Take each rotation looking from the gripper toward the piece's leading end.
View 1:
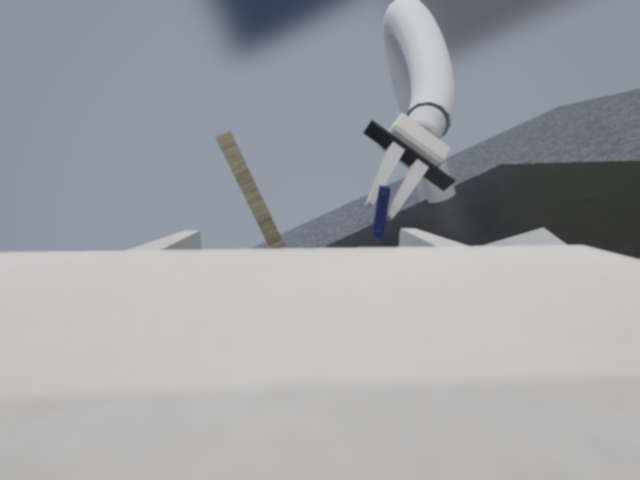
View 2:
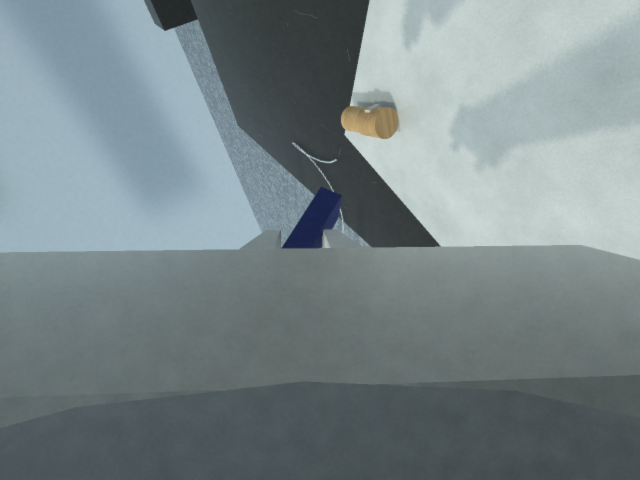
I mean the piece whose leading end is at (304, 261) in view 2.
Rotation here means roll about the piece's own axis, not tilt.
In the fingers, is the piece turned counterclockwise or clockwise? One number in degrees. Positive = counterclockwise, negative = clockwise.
-29

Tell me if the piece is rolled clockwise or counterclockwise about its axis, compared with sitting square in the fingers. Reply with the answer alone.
clockwise
